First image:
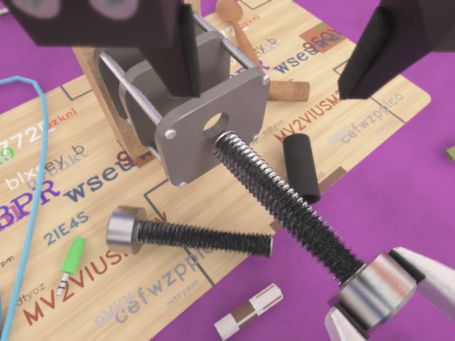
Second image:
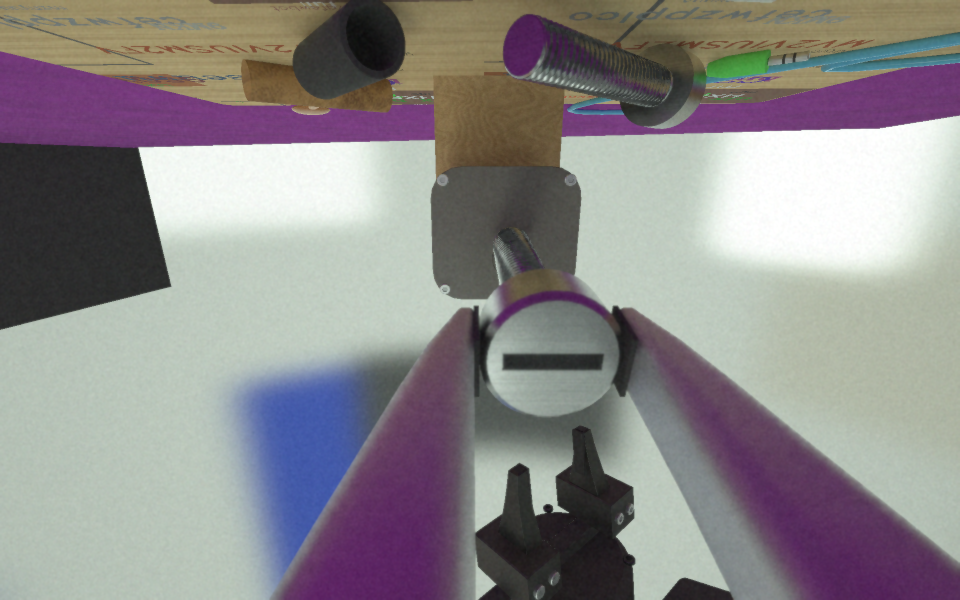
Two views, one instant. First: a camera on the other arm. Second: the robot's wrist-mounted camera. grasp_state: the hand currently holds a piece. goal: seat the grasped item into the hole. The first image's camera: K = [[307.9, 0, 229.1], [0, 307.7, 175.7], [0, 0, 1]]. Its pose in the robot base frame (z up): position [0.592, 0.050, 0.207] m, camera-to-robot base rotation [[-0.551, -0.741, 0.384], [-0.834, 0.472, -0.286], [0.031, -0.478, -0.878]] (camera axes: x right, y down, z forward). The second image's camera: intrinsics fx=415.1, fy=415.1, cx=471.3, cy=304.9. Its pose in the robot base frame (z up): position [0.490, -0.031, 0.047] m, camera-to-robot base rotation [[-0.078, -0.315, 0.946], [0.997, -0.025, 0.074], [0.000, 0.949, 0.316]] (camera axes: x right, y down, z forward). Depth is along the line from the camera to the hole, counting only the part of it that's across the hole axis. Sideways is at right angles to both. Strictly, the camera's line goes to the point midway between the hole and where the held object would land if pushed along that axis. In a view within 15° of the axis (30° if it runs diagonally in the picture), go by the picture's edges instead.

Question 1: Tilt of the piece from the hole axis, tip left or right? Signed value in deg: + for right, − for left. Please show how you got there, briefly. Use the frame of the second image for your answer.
Tip at (510, 244)
50 mm back along its center line: (524, 282)
If it were straight, that would be at (525, 272)
The difference has a component of 0.2 px left
At about 3.14 px/mm, that's 0.2 / 3.14 = 0.1 mm
Its tail end leans asin(0.1 / 50) = 0° that way
Final answer: 0
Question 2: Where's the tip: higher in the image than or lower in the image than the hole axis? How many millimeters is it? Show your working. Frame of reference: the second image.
Tip at (510, 244), hole at (509, 258)
Gap along the axis ≈ 5.7 mm
Pushed straight in, it lands at (509, 242)
Its miss has a component of 16.8 px up in the image
Scale that way ≈ 2.22 px/mm
Offset = 16.8 / 2.22 = 7.6 mm
Final answer: 7.6 mm higher
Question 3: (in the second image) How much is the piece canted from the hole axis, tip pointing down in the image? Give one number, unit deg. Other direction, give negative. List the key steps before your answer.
Tip at (510, 244)
50 mm back along its center line: (524, 282)
If it were straight, that would be at (525, 272)
The difference has a component of 10.1 px down in the image
At about 3.05 px/mm, that's 10.1 / 3.05 = 3.3 mm
Its tail end leans asin(3.3 / 50) = 4° that way, so its tip points up in the image
Final answer: -4
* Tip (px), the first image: (223, 141)
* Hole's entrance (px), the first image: (216, 125)
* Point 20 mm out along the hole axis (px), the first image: (241, 153)
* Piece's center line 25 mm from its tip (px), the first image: (255, 174)
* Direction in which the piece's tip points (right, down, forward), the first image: [-0.62, -0.67, 0.42]
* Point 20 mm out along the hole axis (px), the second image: (514, 269)
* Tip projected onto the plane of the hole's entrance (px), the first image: (216, 134)
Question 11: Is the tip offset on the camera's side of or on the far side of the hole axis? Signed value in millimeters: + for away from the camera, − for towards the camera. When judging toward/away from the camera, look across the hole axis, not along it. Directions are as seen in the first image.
7.0
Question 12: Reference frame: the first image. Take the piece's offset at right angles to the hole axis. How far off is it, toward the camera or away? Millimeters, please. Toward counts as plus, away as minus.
-7.0 mm
